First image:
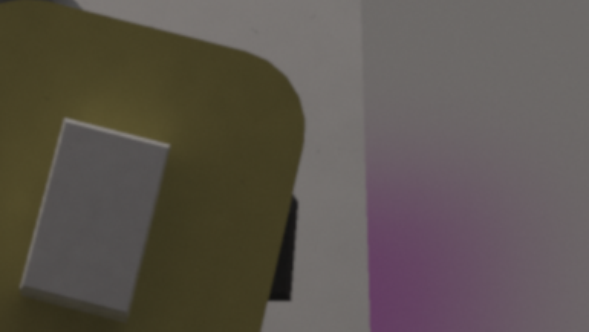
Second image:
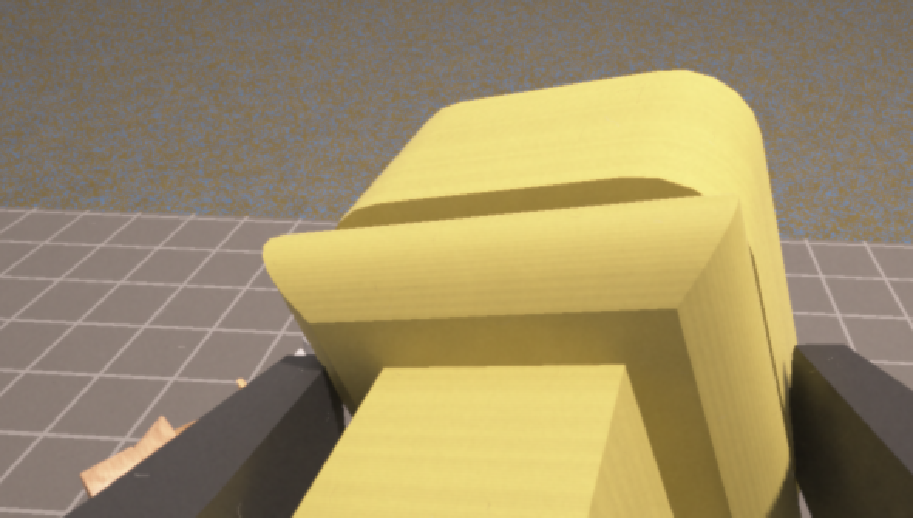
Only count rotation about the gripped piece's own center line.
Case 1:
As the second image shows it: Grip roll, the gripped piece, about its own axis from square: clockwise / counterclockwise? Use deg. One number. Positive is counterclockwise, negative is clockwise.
+15
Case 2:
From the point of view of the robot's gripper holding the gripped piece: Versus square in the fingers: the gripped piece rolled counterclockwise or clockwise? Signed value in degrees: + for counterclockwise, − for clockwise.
+15
